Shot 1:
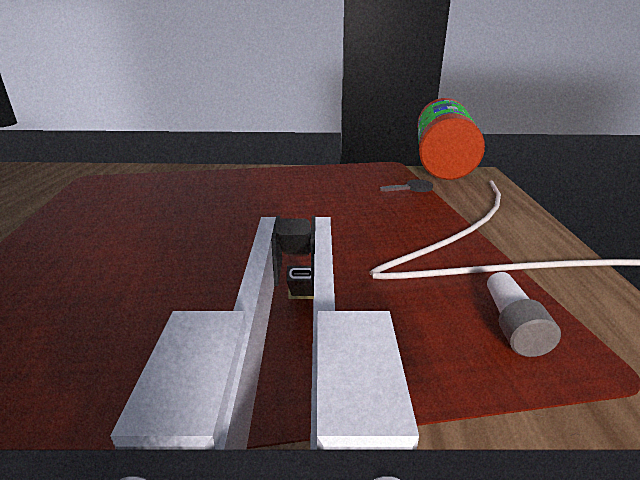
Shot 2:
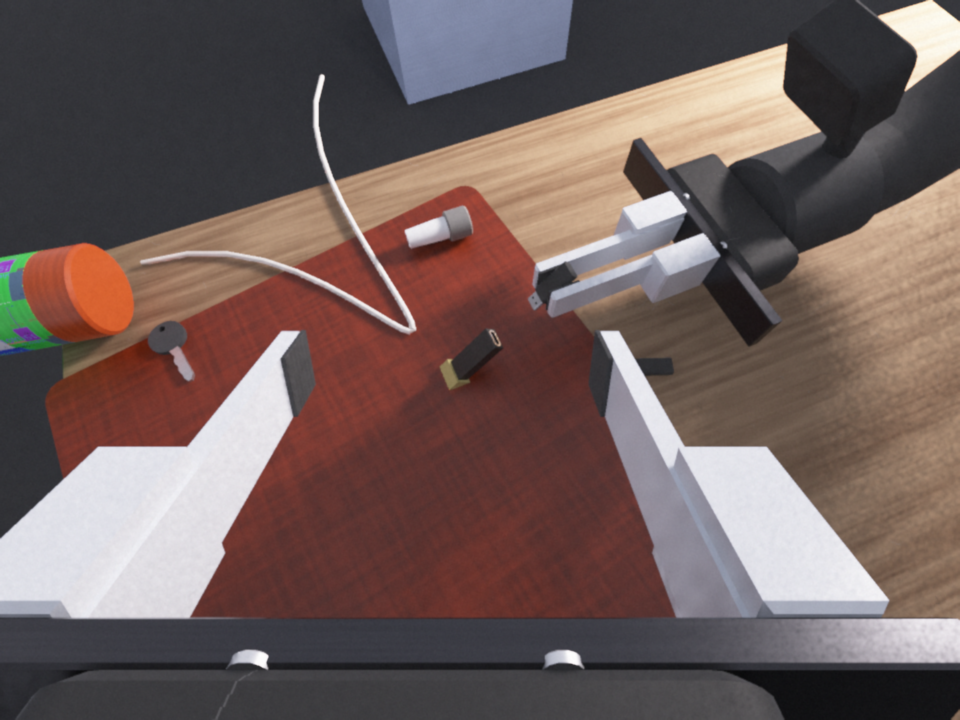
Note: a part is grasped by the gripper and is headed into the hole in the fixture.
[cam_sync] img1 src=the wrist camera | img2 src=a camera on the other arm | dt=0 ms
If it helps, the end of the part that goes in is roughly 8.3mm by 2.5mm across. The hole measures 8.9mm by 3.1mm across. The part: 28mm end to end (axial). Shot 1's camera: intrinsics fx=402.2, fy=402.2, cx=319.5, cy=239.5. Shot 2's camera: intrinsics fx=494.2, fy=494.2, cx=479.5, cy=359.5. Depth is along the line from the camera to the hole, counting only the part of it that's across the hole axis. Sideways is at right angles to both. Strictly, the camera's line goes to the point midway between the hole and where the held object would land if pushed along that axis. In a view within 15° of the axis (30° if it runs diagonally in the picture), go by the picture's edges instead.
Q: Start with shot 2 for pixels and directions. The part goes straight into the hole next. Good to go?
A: Yes. It's lined up and straight, so slide it straight in.
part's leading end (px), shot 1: (298, 253)
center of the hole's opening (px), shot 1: (301, 273)
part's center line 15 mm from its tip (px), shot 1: (295, 240)
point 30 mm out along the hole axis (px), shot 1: (297, 253)
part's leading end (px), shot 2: (531, 304)
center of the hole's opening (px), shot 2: (494, 338)
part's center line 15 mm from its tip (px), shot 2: (551, 286)
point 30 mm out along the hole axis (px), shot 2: (531, 305)
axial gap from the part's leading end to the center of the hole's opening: 30 mm
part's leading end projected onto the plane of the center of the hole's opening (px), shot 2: (494, 338)
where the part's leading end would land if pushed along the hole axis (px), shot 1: (301, 273)
